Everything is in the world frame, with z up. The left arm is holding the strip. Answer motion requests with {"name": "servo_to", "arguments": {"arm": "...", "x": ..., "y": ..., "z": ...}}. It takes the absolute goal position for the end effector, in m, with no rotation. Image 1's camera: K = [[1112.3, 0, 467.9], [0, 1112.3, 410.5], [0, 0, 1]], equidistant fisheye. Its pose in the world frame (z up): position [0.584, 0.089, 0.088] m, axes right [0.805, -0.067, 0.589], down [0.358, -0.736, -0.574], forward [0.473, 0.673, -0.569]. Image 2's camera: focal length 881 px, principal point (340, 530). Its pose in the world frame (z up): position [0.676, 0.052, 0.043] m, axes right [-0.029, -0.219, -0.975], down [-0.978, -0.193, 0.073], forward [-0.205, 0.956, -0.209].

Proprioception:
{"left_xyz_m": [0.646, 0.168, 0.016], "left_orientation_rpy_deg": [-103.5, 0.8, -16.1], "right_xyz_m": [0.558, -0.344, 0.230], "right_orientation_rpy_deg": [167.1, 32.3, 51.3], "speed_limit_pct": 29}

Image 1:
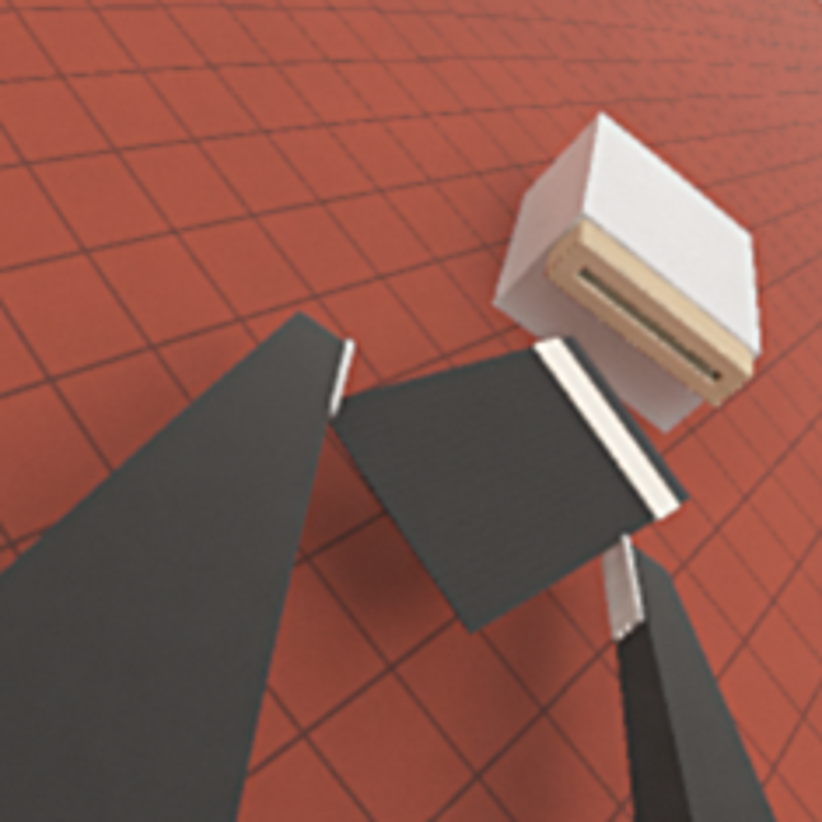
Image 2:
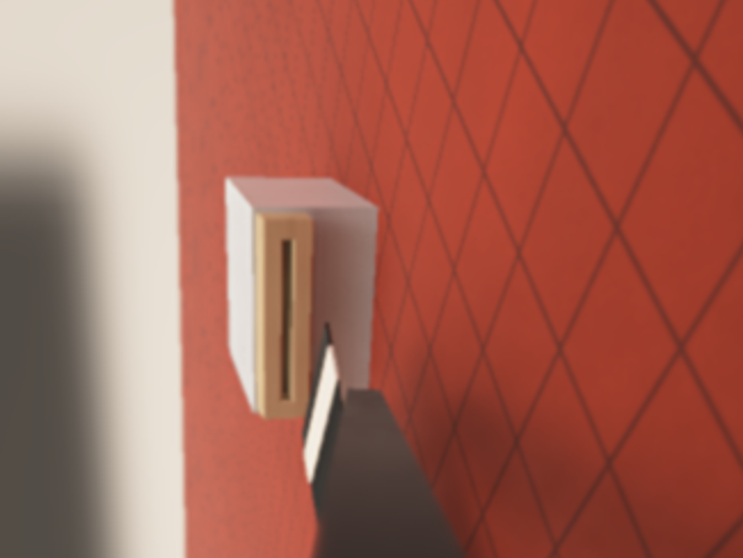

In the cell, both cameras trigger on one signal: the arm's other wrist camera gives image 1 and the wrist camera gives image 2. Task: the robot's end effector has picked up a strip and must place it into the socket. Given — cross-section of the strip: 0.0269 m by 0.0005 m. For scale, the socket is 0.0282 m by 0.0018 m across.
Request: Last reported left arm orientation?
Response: [-103.5, 0.8, -16.1]
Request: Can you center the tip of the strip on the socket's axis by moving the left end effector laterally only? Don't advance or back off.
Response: {"name": "servo_to", "arguments": {"arm": "left", "x": 0.648, "y": 0.167, "z": 0.016}}
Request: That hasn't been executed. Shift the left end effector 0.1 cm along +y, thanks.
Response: {"name": "servo_to", "arguments": {"arm": "left", "x": 0.646, "y": 0.169, "z": 0.016}}
